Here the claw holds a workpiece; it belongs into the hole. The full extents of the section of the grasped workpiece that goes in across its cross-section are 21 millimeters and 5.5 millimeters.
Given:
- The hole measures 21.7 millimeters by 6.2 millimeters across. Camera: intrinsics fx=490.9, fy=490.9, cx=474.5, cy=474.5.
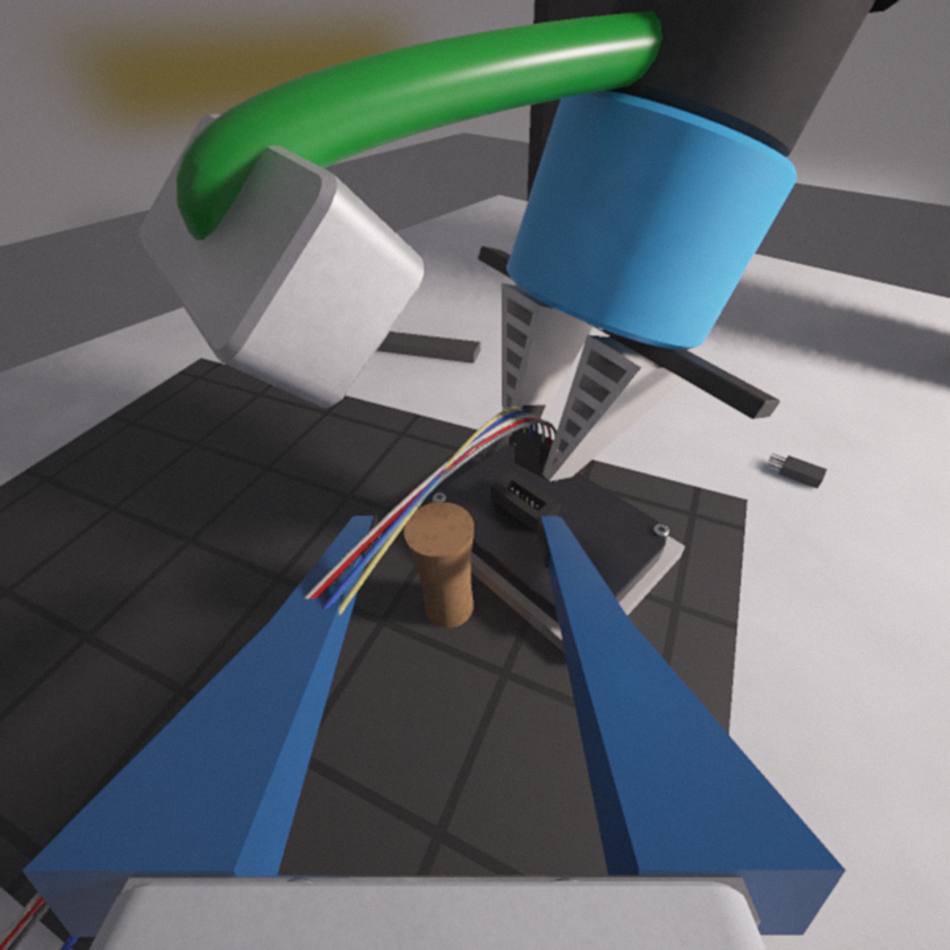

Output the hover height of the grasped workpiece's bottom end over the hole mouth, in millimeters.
11.7 mm
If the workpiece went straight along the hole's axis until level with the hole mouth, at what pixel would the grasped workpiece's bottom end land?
(535, 488)
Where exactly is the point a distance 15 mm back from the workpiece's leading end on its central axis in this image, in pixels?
(539, 446)
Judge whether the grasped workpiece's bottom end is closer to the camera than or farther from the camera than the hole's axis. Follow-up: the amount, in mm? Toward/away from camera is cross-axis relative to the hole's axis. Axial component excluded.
farther, 4.3 mm
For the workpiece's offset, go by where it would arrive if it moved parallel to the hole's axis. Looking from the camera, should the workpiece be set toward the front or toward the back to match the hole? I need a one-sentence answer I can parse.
It should be set toward the front.
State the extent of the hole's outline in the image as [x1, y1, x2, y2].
[502, 479, 547, 511]
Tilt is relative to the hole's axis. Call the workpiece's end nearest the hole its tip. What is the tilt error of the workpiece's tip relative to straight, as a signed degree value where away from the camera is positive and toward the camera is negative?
+4°
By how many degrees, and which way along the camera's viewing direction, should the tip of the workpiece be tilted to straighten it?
4° toward the camera
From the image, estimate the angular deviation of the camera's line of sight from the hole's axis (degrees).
43°
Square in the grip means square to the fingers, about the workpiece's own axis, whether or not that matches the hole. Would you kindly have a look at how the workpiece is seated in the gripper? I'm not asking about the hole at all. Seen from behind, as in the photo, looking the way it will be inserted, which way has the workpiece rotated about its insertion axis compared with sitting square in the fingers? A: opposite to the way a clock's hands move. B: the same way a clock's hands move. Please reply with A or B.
A
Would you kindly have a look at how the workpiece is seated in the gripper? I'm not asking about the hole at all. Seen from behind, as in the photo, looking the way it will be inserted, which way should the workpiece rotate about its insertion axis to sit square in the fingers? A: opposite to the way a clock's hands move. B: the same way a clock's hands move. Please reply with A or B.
B
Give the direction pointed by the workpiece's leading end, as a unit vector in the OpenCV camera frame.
[0.02, 0.66, 0.75]
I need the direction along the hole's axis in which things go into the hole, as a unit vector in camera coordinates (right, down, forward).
[0.03, 0.72, 0.70]
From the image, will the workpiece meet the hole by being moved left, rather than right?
Yes
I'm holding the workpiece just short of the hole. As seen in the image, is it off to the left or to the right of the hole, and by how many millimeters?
To the right, 4.7 mm
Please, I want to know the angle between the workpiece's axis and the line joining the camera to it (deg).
42°
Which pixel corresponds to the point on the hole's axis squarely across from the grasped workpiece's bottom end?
(525, 476)
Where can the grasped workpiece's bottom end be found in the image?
(536, 470)
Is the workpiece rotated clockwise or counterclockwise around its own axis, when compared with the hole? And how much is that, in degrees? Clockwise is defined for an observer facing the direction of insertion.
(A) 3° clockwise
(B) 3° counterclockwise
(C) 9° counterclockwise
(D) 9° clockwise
C
